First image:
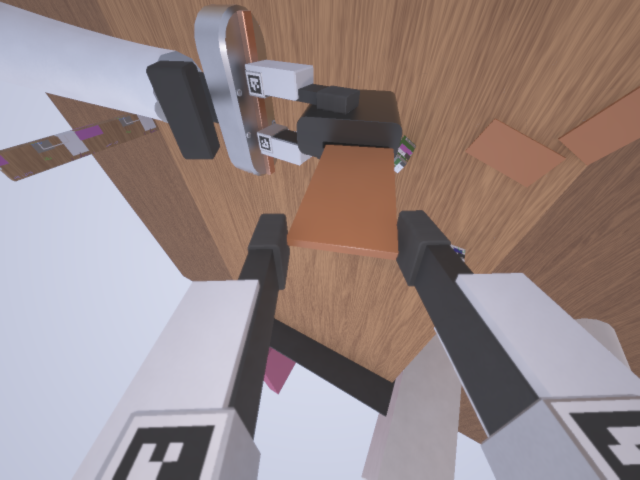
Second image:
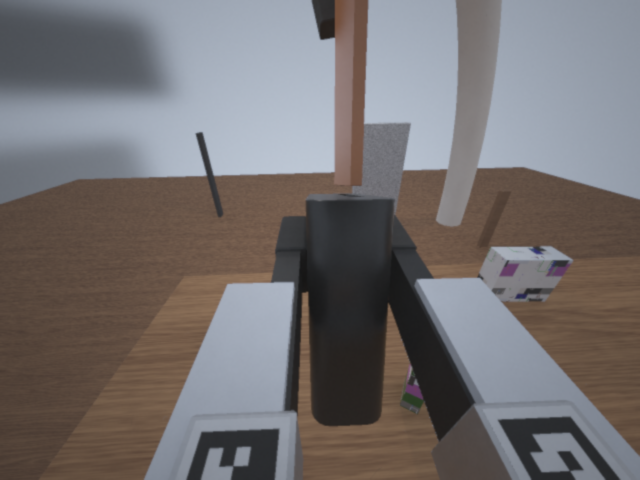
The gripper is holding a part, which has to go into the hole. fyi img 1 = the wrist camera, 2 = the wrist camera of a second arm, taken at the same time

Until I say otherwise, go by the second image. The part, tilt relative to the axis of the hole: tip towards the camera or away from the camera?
away

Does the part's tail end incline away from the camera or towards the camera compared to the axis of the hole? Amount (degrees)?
towards, 2°

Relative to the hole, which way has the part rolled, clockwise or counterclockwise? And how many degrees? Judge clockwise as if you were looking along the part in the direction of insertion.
counterclockwise, 2°

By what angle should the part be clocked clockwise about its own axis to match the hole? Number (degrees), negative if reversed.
2

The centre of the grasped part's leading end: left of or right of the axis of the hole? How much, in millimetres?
left, 1.1 mm

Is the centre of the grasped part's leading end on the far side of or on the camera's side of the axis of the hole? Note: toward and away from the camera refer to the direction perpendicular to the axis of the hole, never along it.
far side

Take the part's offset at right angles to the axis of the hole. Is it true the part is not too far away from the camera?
No

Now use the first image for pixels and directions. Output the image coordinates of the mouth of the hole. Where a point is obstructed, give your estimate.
(355, 147)

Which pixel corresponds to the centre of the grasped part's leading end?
(358, 149)

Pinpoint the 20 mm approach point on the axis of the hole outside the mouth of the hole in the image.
(353, 160)

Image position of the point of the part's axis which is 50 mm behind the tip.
(351, 188)

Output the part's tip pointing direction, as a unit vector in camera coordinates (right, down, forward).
[0.20, -0.71, 0.67]

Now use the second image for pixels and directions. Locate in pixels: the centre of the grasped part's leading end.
(345, 185)

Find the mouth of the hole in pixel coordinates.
(347, 195)

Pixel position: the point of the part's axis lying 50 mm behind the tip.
(347, 63)

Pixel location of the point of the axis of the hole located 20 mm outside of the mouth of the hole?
(348, 149)

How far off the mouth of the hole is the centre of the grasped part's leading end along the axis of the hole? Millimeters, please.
4.5 mm

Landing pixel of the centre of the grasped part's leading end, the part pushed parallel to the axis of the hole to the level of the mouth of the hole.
(345, 194)

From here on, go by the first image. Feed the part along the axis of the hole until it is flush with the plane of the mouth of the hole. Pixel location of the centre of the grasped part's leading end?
(359, 147)

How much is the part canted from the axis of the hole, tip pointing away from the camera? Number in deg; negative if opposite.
0
